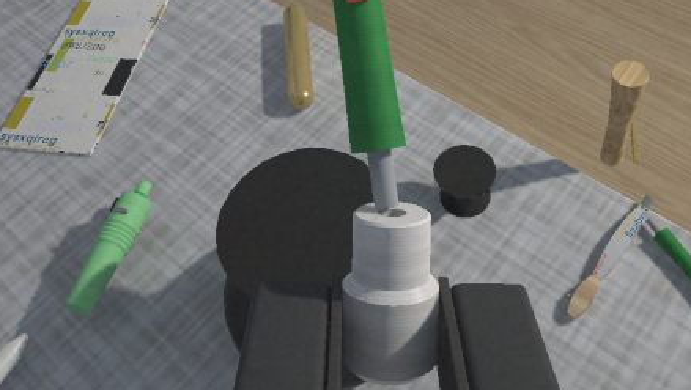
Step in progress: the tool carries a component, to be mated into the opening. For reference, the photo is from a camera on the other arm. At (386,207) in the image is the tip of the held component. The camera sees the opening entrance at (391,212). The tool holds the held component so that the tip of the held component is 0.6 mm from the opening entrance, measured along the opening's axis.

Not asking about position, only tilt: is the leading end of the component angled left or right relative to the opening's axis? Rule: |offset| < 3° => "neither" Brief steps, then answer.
Leading end at (386,207)
20 mm back along its center line: (368,76)
If it were straight, that would be at (389,75)
The difference has a component of 21.6 px left
At about 6.63 px/mm, that's 21.6 / 6.63 = 3.3 mm
Its rear end leans asin(3.3 / 20) = 9° that way, so its leading end points right
So: Right
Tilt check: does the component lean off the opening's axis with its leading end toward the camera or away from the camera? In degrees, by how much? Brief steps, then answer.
If it were straight, the component would be seen about 73° from end-on
It's seen about 84° from end-on
Its rear end leans 84 - 73 = 11° away from the camera, so its leading end points toward the camera
So: 11° toward
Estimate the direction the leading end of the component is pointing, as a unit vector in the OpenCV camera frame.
[0.14, 0.99, -0.09]
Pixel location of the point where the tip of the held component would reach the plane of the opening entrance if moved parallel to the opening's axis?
(386,210)
